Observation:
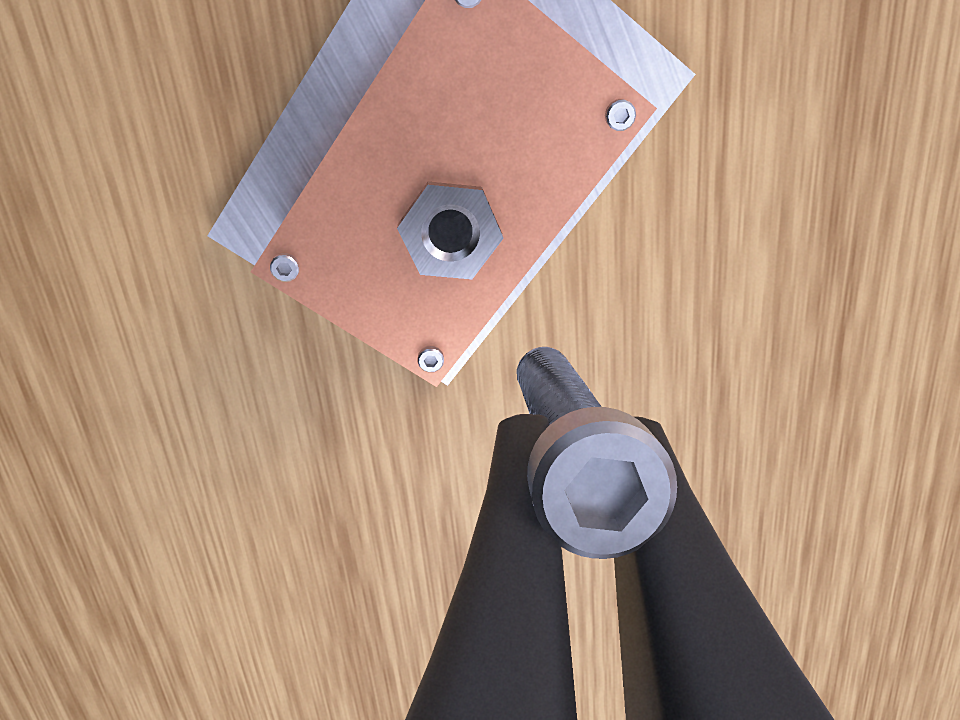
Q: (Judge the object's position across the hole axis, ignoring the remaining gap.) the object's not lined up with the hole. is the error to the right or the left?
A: to the right
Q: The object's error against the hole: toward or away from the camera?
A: Away
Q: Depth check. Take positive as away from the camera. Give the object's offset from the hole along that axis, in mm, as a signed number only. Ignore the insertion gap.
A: +5.5
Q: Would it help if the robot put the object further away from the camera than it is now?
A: No
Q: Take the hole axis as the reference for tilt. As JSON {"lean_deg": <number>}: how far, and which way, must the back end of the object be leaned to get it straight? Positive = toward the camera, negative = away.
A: {"lean_deg": -14}
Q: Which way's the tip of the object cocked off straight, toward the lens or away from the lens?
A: Away
